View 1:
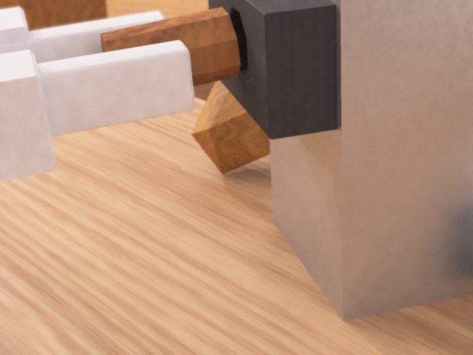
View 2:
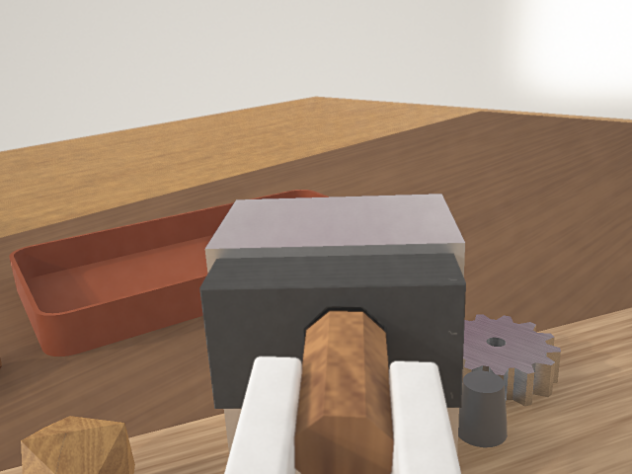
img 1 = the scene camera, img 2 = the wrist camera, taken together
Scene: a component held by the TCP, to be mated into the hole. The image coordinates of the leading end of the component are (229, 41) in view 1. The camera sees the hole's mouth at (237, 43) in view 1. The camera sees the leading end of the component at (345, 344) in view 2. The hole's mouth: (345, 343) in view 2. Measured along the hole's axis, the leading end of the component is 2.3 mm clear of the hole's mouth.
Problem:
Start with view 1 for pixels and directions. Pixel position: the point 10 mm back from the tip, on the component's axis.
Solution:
(196, 49)
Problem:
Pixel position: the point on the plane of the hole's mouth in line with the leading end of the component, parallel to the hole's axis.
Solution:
(237, 40)
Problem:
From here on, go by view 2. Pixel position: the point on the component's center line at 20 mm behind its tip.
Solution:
(344, 400)
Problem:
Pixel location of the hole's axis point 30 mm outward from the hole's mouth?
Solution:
(343, 420)
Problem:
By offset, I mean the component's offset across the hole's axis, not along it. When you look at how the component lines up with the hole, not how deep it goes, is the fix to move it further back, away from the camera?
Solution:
Yes
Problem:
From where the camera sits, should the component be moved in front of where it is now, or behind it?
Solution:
behind
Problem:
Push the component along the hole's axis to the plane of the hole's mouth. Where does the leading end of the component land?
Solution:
(345, 340)
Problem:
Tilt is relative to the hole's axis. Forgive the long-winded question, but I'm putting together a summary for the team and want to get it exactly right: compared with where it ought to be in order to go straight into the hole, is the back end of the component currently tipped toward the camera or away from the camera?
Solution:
Away
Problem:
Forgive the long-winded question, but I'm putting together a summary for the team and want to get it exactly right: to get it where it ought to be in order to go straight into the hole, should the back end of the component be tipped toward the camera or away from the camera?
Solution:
Toward
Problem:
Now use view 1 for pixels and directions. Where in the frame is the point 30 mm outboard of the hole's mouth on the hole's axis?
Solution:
(134, 57)
